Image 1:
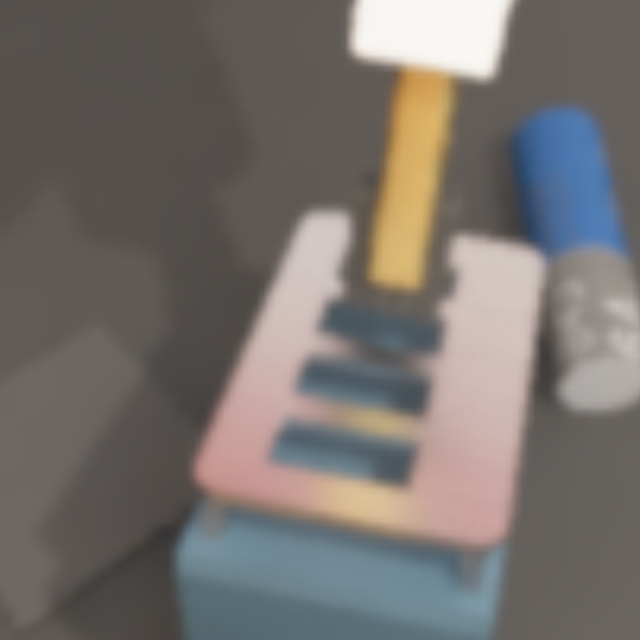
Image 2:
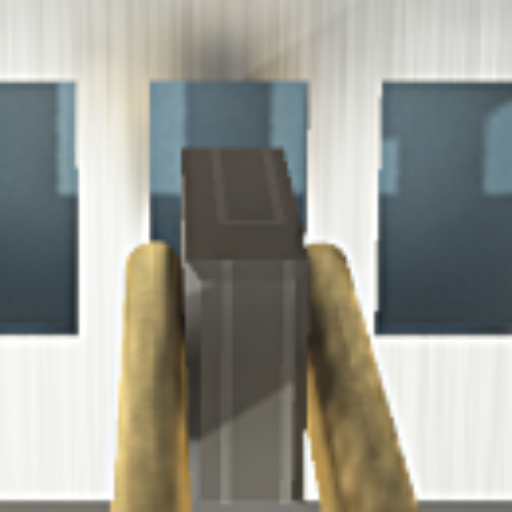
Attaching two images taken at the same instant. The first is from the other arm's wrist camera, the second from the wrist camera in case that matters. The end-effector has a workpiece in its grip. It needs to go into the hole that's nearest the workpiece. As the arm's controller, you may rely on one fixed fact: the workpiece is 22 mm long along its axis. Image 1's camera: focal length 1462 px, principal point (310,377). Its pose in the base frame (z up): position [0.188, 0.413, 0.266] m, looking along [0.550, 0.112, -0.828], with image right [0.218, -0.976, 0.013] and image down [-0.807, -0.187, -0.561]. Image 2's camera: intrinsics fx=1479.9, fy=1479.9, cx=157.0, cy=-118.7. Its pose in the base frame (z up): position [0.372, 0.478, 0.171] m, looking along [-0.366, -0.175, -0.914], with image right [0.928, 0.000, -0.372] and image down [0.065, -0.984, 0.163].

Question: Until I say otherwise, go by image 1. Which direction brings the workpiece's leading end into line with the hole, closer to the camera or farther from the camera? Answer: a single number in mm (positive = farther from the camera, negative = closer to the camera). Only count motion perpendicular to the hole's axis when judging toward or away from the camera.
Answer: 0
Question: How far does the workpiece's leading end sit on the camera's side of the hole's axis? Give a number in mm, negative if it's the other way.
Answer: 0
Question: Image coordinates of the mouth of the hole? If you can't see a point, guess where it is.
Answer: (382,325)
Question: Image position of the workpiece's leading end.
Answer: (391,303)
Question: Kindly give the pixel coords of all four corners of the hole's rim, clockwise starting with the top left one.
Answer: (327,295), (449,318), (440,357), (312,333)
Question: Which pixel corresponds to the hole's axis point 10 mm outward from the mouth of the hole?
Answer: (389,275)
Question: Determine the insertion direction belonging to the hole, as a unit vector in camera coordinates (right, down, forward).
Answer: [-0.09, 0.82, 0.56]
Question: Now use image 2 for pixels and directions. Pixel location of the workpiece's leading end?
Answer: (230,246)
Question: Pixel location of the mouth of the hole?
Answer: (228,211)
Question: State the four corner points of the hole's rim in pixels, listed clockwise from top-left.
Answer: (149,81), (309,81), (304,336), (149,336)
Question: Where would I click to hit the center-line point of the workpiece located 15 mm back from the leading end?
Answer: (241,340)
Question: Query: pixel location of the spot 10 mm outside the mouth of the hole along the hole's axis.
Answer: (234,264)
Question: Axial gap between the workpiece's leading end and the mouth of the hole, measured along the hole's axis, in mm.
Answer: 5 mm
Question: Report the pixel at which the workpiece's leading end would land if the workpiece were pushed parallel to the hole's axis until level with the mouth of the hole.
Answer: (227,222)
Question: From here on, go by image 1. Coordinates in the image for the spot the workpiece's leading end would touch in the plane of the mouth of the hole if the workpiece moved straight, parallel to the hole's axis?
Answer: (388,327)
